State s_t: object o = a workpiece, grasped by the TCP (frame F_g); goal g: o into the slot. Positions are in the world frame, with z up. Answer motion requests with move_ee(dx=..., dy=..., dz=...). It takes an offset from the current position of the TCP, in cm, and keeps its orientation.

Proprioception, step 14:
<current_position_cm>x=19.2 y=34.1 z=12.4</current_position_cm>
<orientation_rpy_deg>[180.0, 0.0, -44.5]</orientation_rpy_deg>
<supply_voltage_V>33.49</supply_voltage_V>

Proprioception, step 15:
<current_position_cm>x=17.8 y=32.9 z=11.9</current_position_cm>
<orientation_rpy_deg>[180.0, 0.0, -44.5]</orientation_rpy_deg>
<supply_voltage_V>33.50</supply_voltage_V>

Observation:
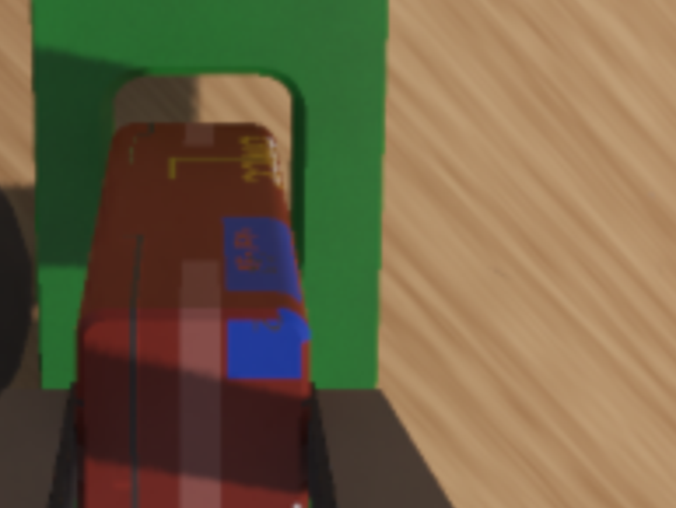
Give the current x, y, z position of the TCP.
x=17.8 y=32.9 z=11.9
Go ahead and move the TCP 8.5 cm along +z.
move_ee(dx=0.0, dy=0.0, dz=8.5)
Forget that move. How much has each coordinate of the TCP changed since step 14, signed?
x=-1.4 y=-1.2 z=-0.5
